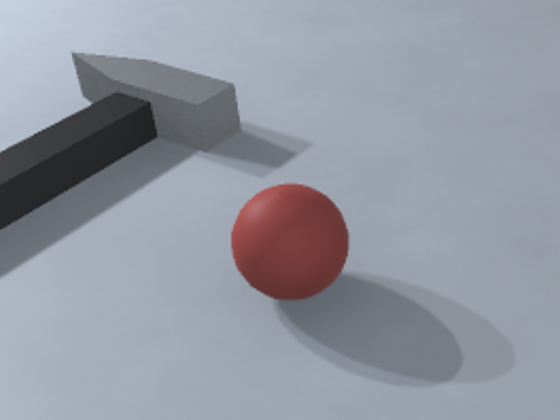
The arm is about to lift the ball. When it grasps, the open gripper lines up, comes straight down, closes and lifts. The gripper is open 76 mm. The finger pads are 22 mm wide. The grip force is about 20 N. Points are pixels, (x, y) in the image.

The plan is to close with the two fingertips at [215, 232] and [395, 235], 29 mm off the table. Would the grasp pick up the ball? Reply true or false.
true
